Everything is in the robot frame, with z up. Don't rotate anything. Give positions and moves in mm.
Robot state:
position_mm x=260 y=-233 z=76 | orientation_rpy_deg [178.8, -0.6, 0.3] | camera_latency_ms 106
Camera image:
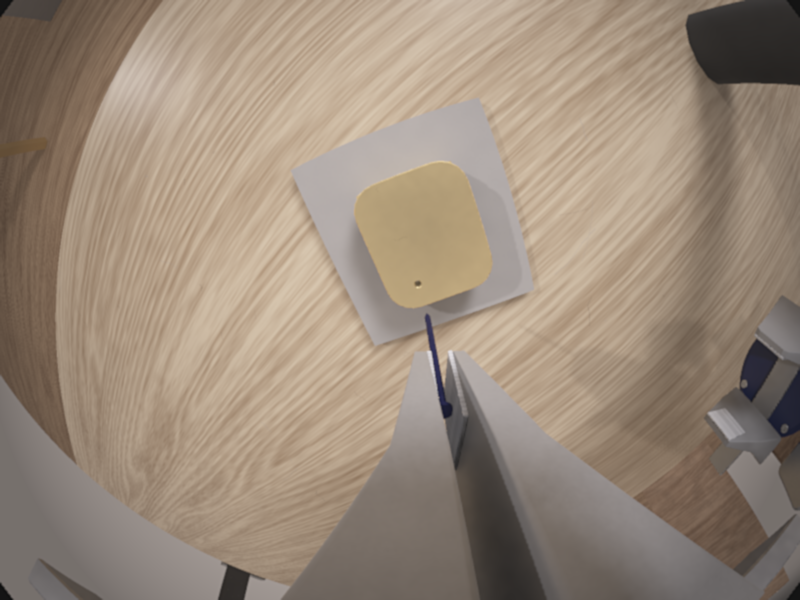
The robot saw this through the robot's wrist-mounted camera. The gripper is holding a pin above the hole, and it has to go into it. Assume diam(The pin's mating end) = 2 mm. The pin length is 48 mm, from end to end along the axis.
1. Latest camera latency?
106 ms

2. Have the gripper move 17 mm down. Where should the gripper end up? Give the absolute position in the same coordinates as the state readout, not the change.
x=260 y=-233 z=59
